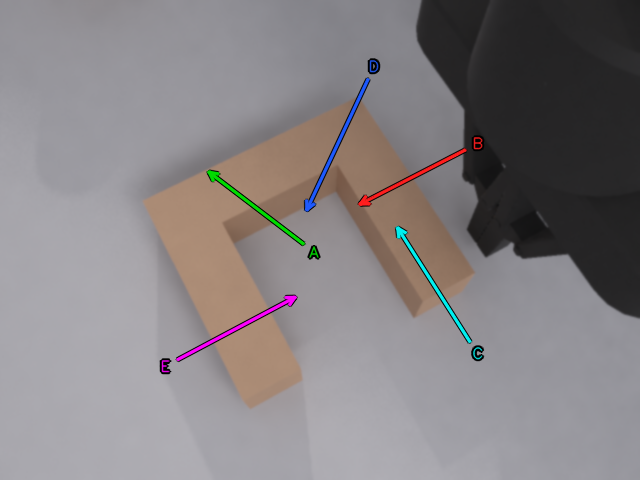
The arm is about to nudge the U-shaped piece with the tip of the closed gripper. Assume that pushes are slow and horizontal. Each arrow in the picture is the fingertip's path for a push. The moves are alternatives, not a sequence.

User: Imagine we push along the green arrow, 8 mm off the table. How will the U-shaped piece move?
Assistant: It slides along with almost no turn.

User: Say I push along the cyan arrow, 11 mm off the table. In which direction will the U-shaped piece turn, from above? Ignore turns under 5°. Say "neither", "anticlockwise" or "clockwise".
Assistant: anticlockwise

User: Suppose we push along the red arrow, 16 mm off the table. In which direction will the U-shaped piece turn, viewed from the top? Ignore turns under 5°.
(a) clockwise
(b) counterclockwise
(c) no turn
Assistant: c
